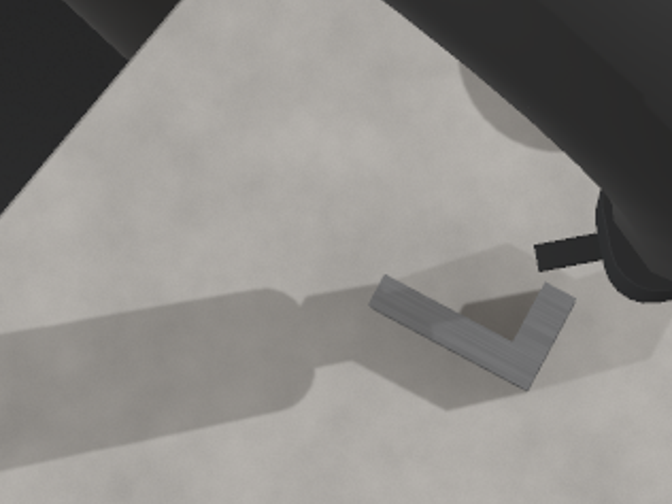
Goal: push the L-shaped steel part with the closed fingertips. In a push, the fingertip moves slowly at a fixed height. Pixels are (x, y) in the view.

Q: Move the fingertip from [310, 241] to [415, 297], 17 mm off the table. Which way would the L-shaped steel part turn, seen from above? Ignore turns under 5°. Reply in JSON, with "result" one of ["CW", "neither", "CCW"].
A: {"result": "neither"}
